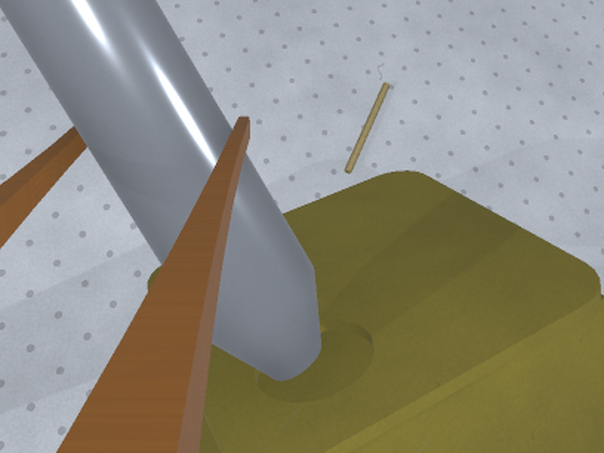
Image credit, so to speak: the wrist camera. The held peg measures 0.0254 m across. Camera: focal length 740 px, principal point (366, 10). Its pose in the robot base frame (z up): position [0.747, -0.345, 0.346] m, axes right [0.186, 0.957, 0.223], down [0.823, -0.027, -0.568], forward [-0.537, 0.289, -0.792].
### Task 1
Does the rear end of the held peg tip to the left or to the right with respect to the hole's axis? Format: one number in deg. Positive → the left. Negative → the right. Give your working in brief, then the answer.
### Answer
Leading end at (296, 358)
50 mm back along its center line: (176, 161)
If it were straight, that would be at (246, 140)
The difference has a component of 74.6 px to the left
At about 5.11 px/mm, that's 74.6 / 5.11 = 14.6 mm
Its rear end leans asin(14.6 / 50) = 17° that way, so its leading end points to the right
Final answer: 17
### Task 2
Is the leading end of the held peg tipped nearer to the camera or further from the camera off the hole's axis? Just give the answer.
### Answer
nearer
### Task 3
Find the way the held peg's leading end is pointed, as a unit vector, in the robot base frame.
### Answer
[0.73, 0.47, -0.50]
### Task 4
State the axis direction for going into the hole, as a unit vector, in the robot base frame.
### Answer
[0.72, 0.20, -0.66]
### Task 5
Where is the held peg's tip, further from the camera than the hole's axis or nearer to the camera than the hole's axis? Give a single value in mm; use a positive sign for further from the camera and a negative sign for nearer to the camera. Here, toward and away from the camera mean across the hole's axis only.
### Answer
-1.4
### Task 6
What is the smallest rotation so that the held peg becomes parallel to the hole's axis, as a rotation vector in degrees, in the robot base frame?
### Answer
[-12, 7, -11]
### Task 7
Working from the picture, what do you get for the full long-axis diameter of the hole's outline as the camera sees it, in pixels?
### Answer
124 px
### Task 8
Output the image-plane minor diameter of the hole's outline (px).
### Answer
76 px
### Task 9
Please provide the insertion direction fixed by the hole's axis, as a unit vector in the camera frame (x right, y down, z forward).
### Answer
[0.18, 0.96, 0.20]
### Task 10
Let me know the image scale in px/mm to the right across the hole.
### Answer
4.7
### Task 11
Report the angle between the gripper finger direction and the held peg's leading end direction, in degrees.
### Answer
93°
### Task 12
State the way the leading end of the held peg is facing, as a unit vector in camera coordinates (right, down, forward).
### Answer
[0.47, 0.87, 0.14]
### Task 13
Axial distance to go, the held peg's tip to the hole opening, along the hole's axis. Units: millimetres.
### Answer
2.0 mm
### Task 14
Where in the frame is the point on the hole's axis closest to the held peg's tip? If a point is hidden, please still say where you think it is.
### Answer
(312, 349)
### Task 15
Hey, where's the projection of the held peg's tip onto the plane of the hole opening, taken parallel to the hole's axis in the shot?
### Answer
(298, 367)
